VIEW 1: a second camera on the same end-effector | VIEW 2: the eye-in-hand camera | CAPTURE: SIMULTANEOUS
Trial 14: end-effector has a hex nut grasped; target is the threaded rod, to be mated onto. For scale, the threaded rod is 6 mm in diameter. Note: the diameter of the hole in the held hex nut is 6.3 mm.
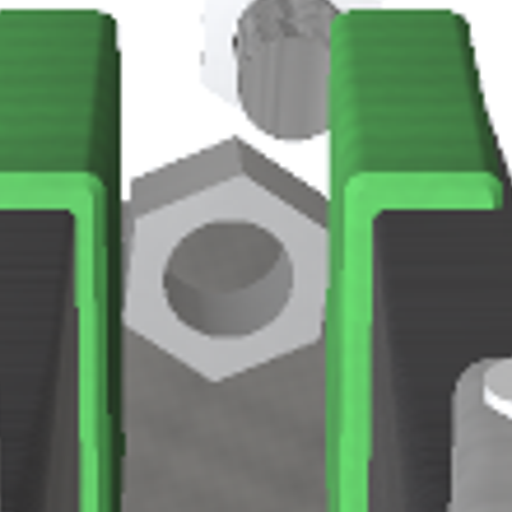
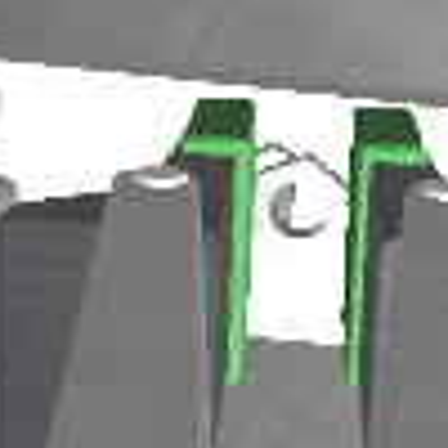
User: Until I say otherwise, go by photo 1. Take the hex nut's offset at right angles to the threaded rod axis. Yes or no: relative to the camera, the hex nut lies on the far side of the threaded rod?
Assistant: Yes
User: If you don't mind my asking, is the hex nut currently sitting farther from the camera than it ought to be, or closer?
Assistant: farther
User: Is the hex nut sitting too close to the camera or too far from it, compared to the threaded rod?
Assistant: Too far
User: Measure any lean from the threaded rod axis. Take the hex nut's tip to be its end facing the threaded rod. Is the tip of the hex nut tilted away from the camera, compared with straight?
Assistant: No
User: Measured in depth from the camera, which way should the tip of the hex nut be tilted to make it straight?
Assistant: Away from the camera
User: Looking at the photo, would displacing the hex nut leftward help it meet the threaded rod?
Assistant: No
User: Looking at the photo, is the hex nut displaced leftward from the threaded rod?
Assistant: Yes
